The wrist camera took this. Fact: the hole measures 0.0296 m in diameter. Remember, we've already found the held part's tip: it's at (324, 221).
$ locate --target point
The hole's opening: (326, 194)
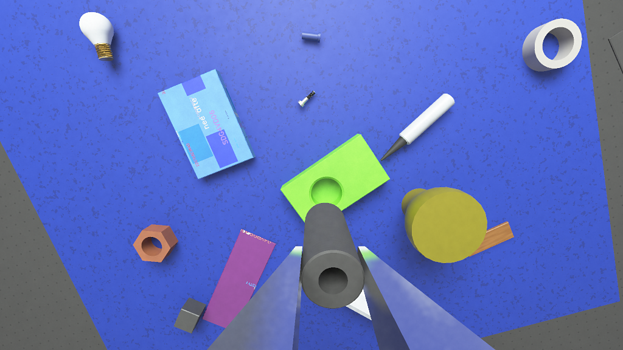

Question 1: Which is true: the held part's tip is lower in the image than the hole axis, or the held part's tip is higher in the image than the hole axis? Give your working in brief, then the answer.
Tip at (324, 221), hole at (326, 194)
Gap along the axis ≈ 85.7 mm
Pushed straight in, it lands at (320, 190)
Its miss has a component of 3.8 px up in the image
Scale that way ≈ 1.03 px/mm
Offset = 3.8 / 1.03 = 3.7 mm
Final answer: higher
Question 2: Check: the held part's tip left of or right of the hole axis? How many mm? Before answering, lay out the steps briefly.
Tip at (324, 221), hole at (326, 194)
Gap along the axis ≈ 85.7 mm
Pushed straight in, it lands at (320, 190)
Its miss has a component of 6.1 px left
Scale that way ≈ 1.06 px/mm
Offset = 6.1 / 1.06 = 5.8 mm
Final answer: 5.8 mm left
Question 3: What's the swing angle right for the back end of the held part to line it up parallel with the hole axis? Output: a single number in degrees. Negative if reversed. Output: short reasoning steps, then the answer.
Tip at (324, 221)
50 mm back along its center line: (330, 259)
If it were straight, that would be at (329, 259)
The difference has a component of 0.1 px right
At about 2.19 px/mm, that's 0.1 / 2.19 = 0.0 mm
Its back end leans asin(0.0 / 50) = 0° that way
Final answer: 0
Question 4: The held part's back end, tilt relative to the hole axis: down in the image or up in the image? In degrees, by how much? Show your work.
Tip at (324, 221)
50 mm back along its center line: (330, 259)
If it were straight, that would be at (329, 259)
The difference has a component of 0.3 px up in the image
At about 2.03 px/mm, that's 0.3 / 2.03 = 0.1 mm
Its back end leans asin(0.1 / 50) = 0° that way
Final answer: 0 degrees
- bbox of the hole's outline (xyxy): [311, 178, 342, 209]
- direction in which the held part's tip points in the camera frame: [0.00, -0.18, 0.98]
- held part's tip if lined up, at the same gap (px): (333, 227)
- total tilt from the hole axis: 0 degrees
